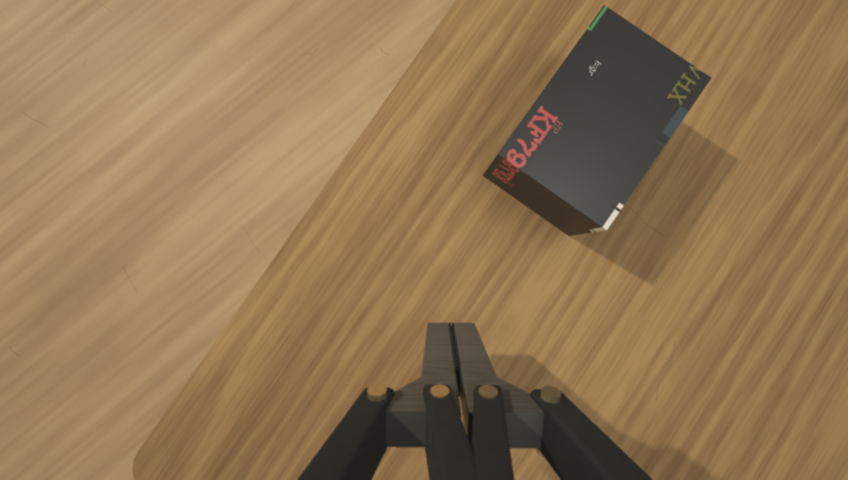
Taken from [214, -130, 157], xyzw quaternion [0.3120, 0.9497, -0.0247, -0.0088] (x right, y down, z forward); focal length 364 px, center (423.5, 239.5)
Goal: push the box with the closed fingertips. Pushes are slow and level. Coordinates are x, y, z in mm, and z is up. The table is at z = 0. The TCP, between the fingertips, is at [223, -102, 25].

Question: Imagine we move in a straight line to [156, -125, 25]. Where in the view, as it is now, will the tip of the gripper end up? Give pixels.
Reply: [557, 175]

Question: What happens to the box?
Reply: It slides along with almost no turn.

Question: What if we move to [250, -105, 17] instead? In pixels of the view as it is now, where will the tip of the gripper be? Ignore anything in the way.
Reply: [386, 367]

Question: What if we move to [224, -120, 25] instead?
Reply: [418, 296]

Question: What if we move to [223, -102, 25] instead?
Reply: [450, 334]

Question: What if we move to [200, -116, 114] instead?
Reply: [588, 275]
